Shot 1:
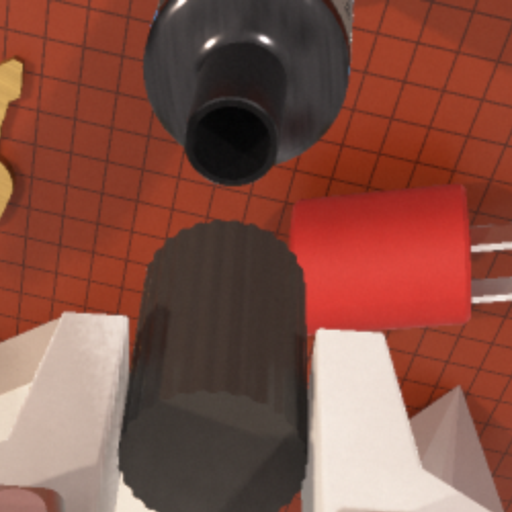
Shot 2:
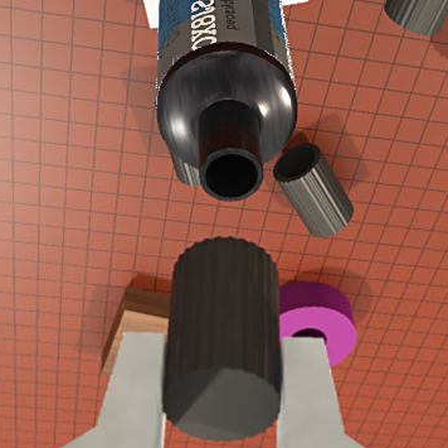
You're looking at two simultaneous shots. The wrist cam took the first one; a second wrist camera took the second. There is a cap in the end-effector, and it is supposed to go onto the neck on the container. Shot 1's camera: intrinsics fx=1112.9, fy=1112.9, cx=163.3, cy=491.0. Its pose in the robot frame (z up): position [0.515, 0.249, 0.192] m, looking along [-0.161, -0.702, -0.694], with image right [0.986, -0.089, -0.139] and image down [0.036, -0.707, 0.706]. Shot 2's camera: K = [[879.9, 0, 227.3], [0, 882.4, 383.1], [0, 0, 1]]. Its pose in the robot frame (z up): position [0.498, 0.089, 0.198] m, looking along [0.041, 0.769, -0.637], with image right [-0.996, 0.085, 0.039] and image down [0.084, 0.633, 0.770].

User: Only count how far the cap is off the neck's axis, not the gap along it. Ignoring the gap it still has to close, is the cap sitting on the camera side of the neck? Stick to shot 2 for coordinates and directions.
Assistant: Yes
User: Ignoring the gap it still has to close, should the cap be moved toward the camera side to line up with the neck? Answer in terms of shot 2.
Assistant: No
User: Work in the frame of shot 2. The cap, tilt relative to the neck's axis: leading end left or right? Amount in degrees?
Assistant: Right, 3°
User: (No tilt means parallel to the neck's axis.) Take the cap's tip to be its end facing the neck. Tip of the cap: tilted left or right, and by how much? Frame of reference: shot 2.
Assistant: Right by 3°
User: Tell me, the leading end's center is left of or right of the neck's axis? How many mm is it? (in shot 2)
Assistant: Left, 1.9 mm
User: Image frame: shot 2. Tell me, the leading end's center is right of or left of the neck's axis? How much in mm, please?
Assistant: Left, 1.9 mm
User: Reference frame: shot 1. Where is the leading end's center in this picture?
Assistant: (224, 290)
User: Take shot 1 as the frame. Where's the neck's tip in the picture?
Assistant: (231, 144)
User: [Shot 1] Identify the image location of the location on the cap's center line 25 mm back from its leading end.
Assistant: (212, 460)
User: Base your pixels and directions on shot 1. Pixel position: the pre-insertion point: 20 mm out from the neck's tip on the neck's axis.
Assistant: (212, 237)
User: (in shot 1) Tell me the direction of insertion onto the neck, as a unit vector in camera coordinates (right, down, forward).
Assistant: [0.14, -0.71, 0.69]
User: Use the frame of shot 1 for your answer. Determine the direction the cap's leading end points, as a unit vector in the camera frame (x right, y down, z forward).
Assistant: [0.08, -0.71, 0.70]
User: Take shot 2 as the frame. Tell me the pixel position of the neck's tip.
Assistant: (231, 176)
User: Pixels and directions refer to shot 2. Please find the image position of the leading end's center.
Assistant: (225, 276)
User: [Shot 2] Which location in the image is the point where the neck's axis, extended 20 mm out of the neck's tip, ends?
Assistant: (236, 253)
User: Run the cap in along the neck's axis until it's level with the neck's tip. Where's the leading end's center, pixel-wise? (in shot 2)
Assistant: (219, 169)
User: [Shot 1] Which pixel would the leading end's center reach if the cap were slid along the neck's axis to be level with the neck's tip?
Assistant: (247, 157)
